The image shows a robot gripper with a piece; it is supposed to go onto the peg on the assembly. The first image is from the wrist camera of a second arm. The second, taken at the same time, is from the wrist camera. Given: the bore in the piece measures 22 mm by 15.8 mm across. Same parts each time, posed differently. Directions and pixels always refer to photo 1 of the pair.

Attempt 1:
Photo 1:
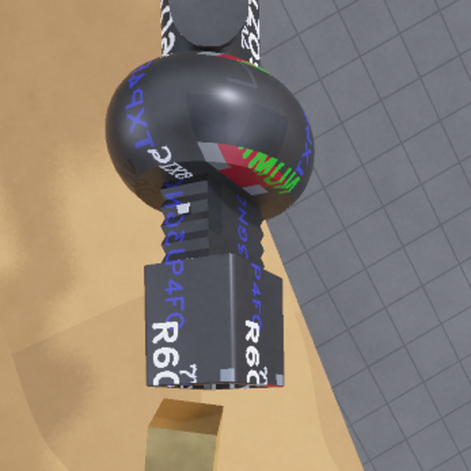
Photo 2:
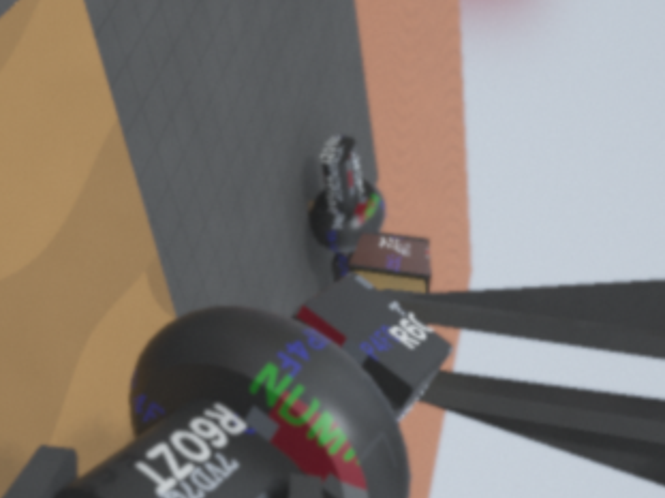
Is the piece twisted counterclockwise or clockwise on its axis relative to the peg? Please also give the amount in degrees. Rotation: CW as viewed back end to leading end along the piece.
clockwise, 24.6°
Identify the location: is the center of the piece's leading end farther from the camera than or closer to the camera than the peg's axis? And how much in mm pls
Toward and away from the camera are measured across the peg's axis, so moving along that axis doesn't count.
0 mm
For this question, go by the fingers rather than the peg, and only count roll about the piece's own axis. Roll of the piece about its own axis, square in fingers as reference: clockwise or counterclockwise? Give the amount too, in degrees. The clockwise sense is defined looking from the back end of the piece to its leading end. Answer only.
clockwise, 22.4°

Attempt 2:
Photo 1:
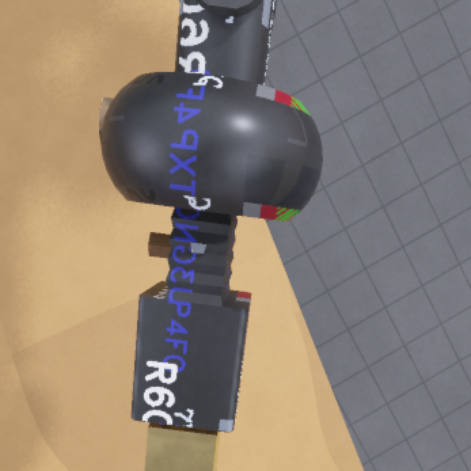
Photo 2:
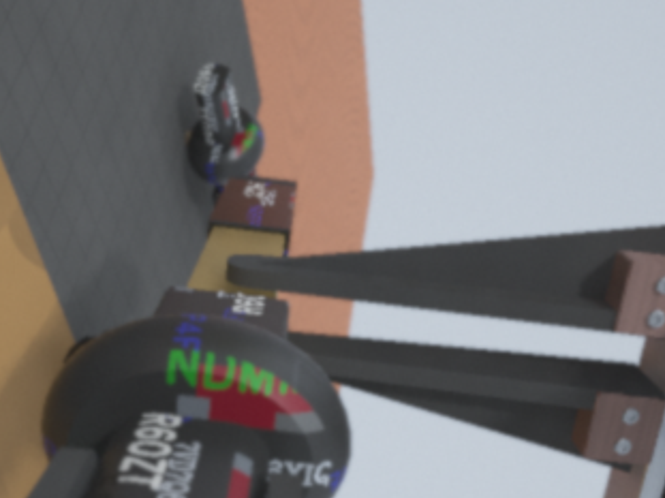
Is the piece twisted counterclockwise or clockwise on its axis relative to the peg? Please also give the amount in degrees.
0.0°
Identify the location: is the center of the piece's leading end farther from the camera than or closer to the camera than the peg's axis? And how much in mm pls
0 mm

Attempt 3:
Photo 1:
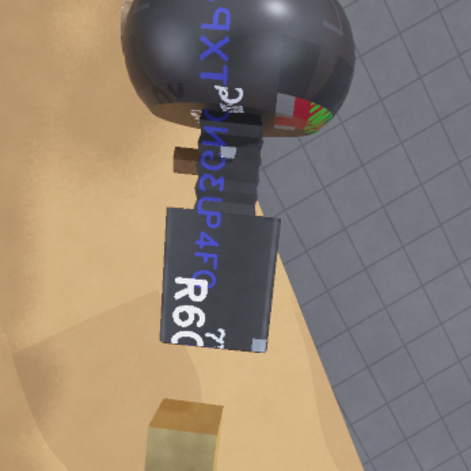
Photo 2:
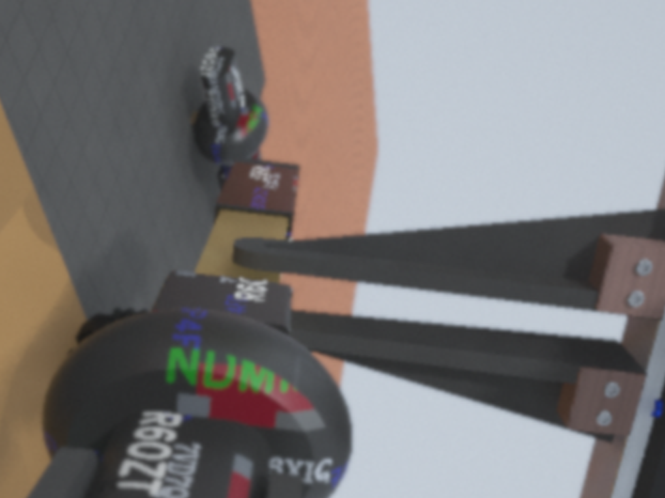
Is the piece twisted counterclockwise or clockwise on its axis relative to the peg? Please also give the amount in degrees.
0.0°
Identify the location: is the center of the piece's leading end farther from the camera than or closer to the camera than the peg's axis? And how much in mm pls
0 mm

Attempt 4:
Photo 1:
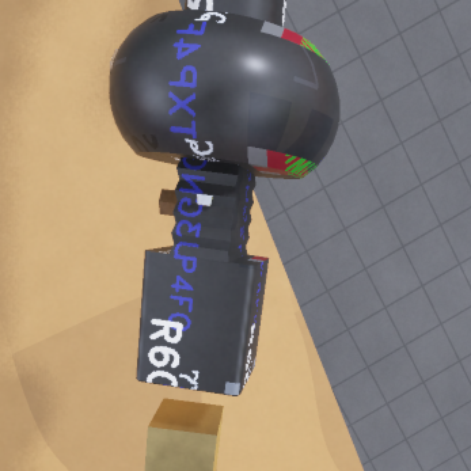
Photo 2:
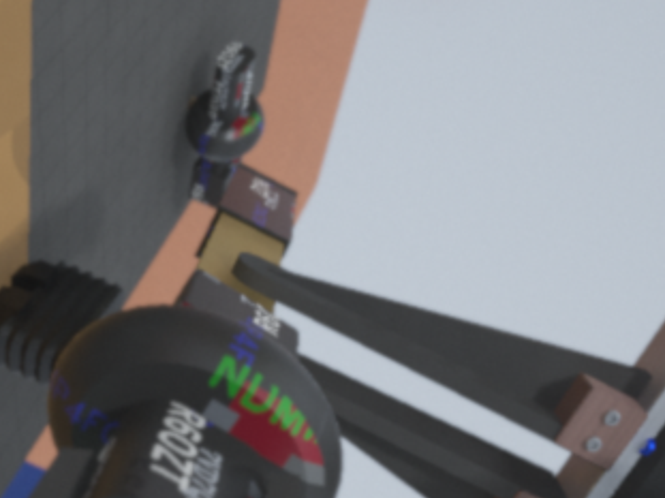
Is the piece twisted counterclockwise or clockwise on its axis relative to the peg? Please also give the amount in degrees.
clockwise, 5.6°
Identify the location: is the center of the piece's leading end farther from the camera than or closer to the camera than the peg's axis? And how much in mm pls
closer, 2 mm

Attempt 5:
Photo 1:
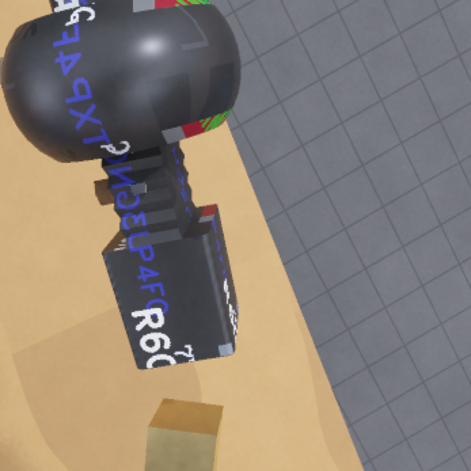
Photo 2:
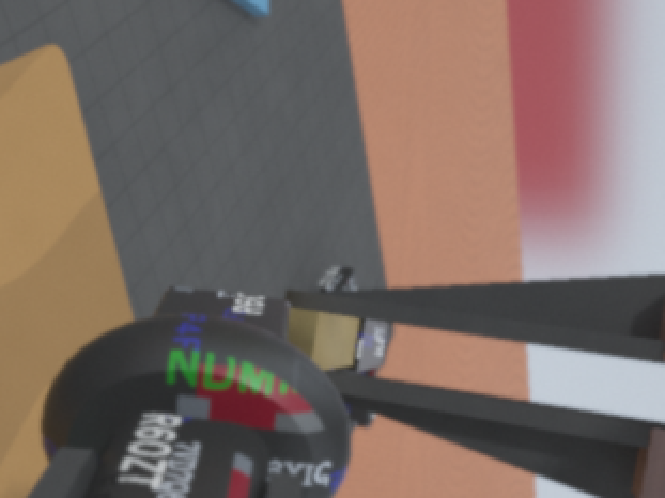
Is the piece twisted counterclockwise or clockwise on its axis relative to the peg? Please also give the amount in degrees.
0.0°
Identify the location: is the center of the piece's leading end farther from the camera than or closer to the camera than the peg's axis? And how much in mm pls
farther, 7 mm

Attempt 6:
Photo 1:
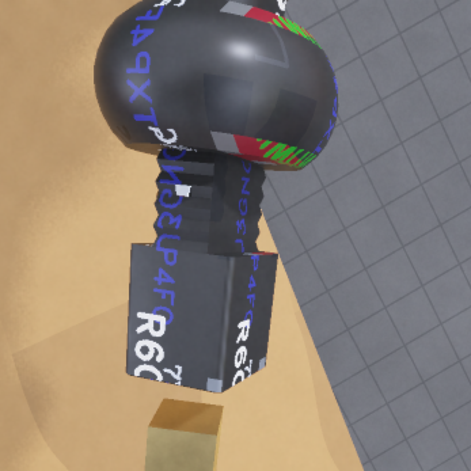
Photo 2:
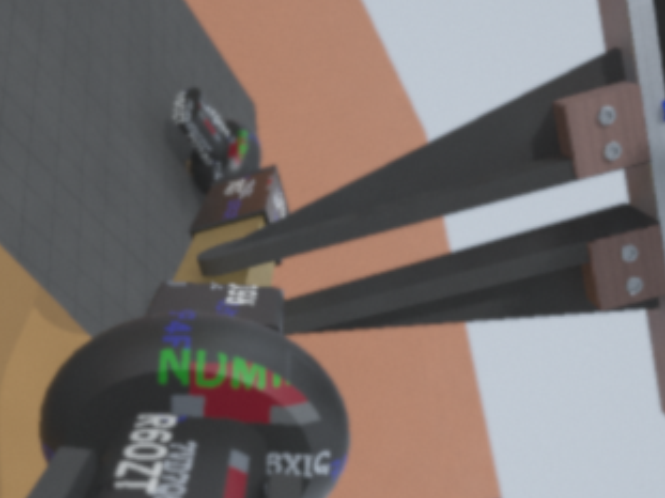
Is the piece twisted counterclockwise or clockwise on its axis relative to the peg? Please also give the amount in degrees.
clockwise, 18.6°
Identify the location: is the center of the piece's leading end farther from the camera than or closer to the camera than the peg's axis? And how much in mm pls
closer, 4 mm
